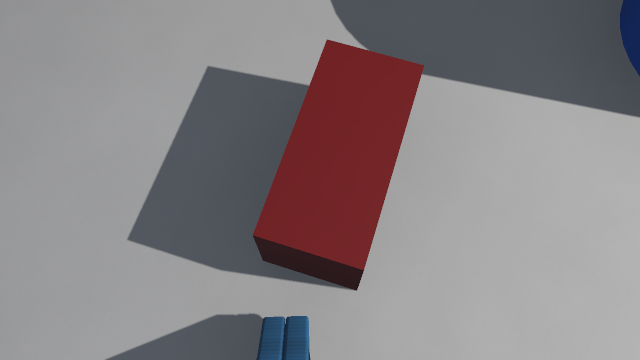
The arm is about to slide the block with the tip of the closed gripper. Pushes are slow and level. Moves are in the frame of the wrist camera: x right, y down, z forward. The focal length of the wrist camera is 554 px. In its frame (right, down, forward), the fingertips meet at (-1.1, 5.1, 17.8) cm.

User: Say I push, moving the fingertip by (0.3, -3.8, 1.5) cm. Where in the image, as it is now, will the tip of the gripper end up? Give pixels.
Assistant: (296, 218)

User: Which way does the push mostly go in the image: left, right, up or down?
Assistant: up

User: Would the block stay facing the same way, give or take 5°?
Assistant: No

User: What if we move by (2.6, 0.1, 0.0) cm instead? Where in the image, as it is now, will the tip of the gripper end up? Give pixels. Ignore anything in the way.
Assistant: (369, 343)
